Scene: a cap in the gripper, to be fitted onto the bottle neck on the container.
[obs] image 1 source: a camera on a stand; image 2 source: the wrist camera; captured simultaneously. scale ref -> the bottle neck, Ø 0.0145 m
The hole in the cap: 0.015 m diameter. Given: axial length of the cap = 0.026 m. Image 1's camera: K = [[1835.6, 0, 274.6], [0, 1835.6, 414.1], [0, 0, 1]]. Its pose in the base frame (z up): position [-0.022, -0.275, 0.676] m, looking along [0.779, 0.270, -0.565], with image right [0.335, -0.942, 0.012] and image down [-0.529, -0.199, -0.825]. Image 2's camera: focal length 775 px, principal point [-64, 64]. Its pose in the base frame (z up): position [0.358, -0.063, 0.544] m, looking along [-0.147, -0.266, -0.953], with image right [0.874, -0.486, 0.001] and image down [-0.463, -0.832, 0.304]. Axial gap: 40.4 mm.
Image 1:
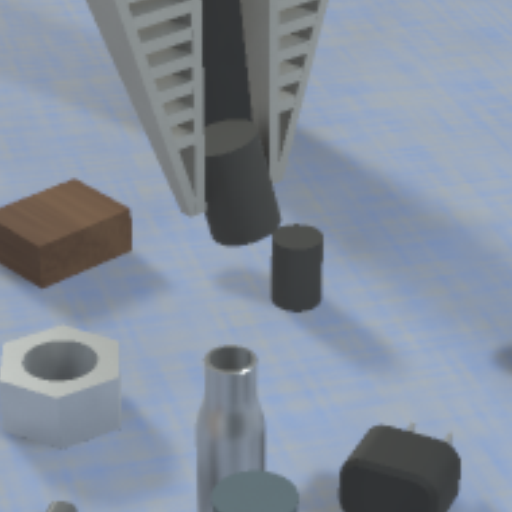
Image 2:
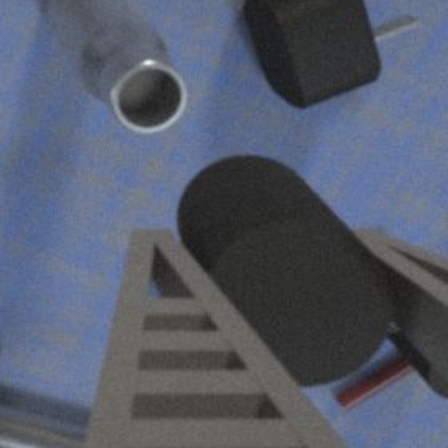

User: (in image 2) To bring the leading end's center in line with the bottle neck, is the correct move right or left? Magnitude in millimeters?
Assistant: left, 2.9 mm
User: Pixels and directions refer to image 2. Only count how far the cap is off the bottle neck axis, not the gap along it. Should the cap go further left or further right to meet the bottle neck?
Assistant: left
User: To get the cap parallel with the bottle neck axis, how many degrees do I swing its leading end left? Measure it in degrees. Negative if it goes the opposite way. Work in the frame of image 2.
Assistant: +11
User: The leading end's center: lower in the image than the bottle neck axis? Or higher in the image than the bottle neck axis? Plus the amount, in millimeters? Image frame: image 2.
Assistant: lower, 3.0 mm
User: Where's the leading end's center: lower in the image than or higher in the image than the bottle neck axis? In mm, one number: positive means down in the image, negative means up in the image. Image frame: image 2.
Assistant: +3.0
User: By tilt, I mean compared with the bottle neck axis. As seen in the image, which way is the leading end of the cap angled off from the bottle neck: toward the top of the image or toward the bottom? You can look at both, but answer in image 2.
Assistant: bottom
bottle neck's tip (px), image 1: [230, 358]
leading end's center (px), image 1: [246, 227]
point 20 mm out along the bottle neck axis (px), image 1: [230, 295]
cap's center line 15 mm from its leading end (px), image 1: [232, 177]
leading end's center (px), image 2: [246, 219]
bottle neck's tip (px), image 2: [149, 98]
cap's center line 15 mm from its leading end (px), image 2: [271, 262]
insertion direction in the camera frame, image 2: [0.00, -0.30, 0.95]
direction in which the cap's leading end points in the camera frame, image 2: [0.19, -0.15, 0.97]
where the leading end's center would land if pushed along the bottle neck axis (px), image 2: [164, 113]
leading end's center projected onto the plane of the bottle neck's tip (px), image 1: [246, 359]
